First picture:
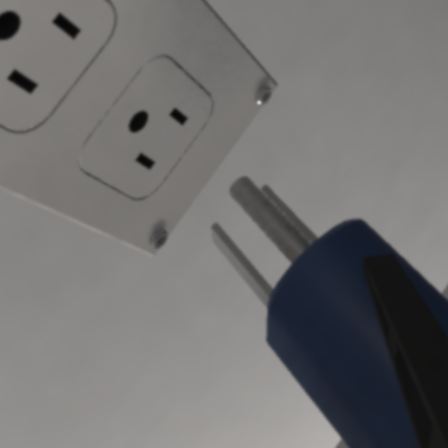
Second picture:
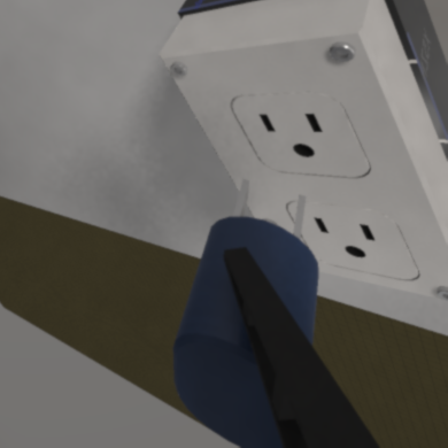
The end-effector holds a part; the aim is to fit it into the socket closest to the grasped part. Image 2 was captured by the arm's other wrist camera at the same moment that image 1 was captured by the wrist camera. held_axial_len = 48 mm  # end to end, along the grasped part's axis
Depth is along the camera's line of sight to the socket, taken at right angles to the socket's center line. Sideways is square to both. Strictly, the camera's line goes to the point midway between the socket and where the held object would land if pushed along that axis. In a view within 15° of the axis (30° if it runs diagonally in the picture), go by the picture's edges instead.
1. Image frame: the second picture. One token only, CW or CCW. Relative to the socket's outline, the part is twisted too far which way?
CW
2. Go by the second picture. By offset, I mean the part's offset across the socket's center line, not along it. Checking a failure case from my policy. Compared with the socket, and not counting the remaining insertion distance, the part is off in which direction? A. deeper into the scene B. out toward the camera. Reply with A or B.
A
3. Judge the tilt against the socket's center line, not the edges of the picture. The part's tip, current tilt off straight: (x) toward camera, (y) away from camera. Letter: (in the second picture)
y
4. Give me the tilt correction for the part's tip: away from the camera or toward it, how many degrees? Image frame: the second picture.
Toward the camera, 9°
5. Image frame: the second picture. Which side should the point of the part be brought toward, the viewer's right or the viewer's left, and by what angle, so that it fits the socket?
The viewer's right, 4°
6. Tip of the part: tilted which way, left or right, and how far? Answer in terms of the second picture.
4° to the left
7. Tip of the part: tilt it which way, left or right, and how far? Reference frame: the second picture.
4° to the right
